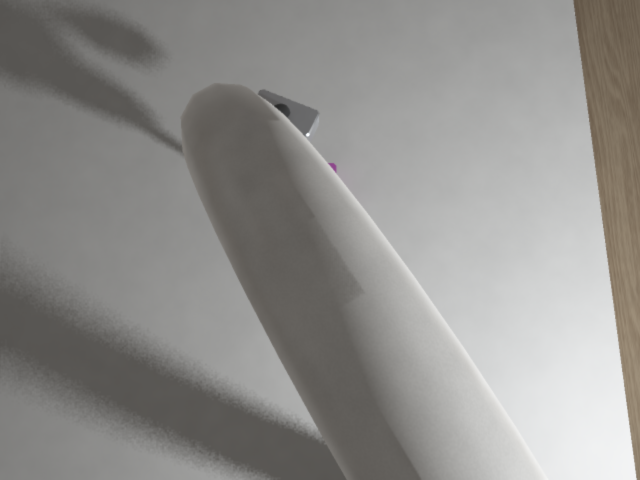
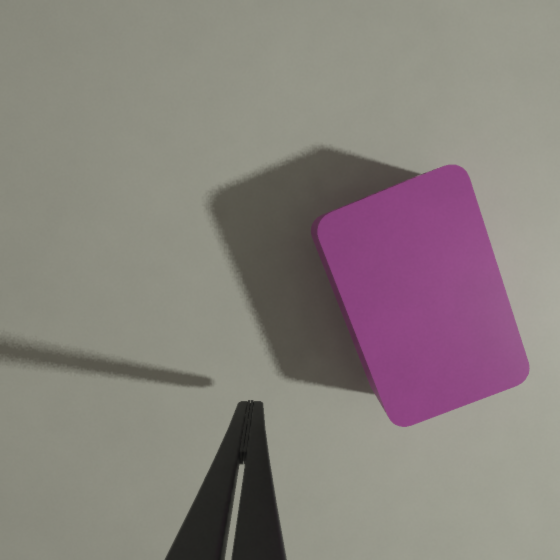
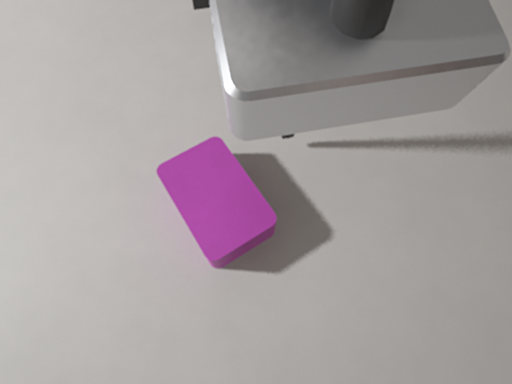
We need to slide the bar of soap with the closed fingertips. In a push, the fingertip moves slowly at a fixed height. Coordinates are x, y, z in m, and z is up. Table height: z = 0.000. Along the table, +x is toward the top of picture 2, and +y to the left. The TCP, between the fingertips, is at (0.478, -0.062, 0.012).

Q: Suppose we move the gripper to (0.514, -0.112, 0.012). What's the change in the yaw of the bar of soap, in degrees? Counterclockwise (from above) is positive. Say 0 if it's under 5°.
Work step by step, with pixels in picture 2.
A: The push goes from (250, 405) to (389, 309).
In picture 2, it goes mostly right.
The center of mass is at (413, 296).
The push's line passes through the center of mass.
Pushing right, through the center of mass, slides it with almost no turn.
Answer: 0

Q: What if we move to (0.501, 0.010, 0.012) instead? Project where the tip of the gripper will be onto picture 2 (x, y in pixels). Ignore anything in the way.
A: (48, 345)

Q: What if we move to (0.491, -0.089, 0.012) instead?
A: (325, 371)
